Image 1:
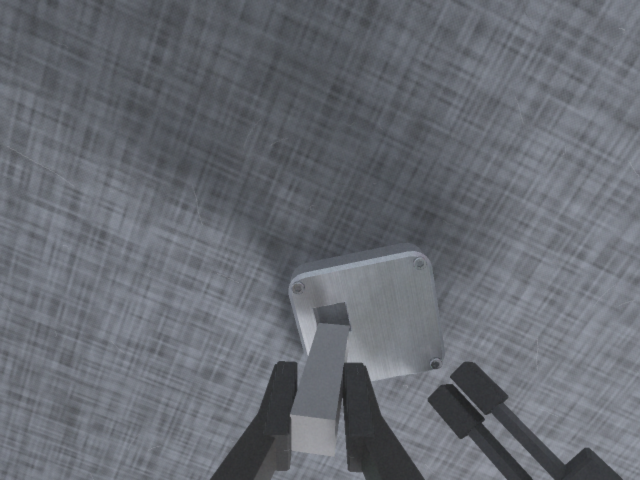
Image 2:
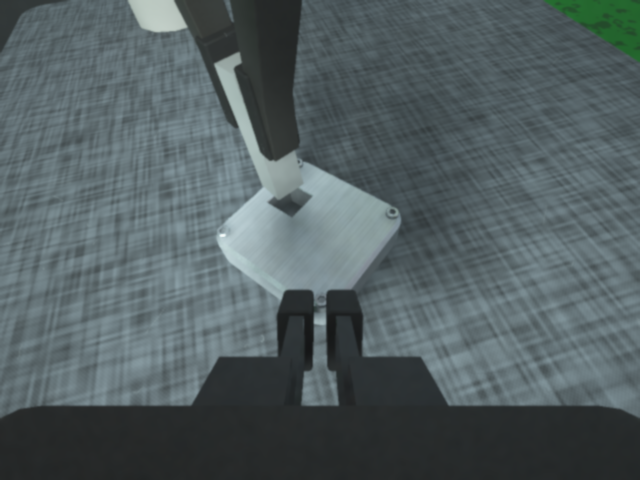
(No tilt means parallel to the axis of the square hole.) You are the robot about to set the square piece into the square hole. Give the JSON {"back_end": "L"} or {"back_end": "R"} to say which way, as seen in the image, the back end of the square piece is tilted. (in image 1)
{"back_end": "L"}

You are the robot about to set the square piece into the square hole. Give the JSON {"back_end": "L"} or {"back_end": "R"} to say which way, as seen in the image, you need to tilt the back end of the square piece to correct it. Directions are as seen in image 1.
{"back_end": "R"}

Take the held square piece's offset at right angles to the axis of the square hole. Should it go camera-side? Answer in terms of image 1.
Yes.

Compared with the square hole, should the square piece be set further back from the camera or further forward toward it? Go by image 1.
Further forward

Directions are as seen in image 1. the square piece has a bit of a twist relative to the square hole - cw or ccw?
cw

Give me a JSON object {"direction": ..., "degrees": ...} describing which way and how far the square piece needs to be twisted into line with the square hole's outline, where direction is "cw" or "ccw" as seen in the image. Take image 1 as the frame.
{"direction": "ccw", "degrees": 13.4}

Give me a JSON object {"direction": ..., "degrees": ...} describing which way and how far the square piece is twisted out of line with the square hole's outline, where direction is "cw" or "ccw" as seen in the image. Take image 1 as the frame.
{"direction": "cw", "degrees": 13.4}
